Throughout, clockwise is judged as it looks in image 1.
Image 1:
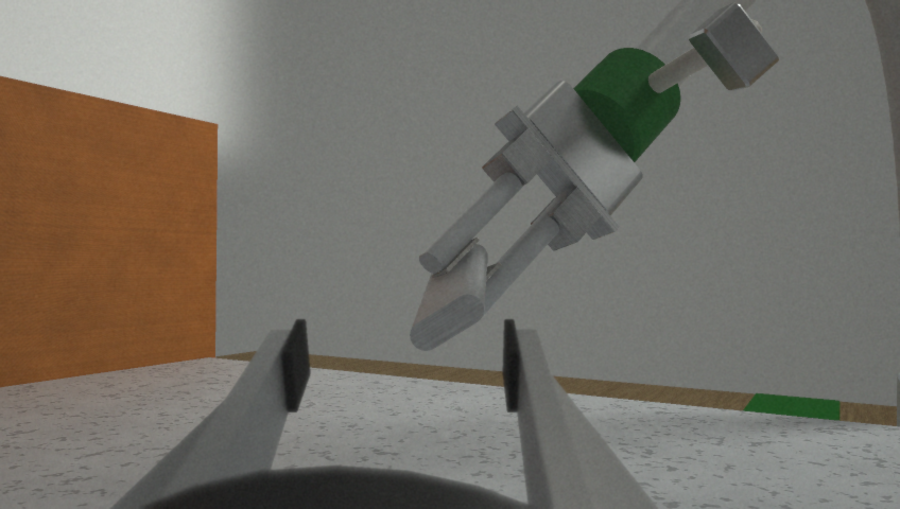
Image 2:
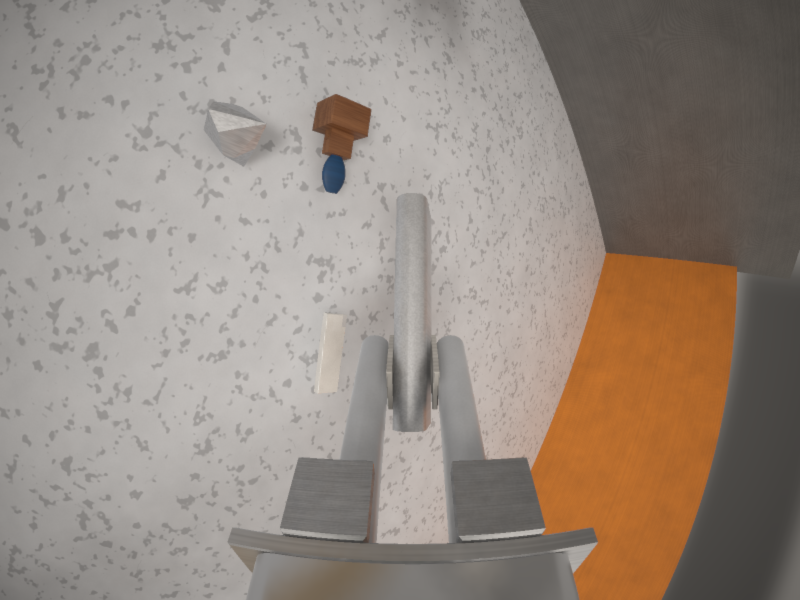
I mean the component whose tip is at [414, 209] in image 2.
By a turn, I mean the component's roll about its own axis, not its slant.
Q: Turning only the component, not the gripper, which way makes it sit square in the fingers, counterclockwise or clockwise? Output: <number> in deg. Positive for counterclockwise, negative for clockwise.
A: 7
